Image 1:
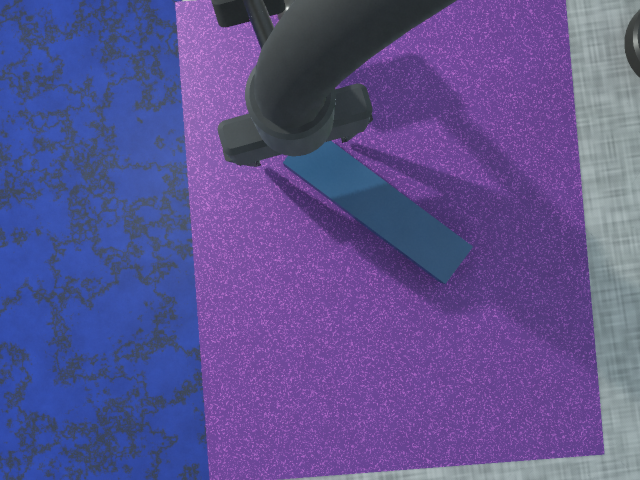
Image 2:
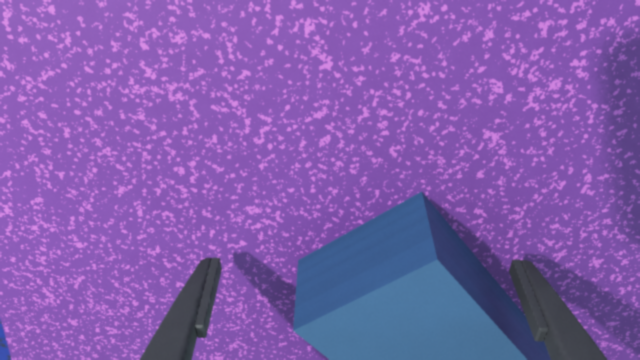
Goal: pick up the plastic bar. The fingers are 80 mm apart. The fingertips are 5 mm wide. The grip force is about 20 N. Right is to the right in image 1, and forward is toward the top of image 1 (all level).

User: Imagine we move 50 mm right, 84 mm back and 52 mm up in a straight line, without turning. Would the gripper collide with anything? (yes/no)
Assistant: yes
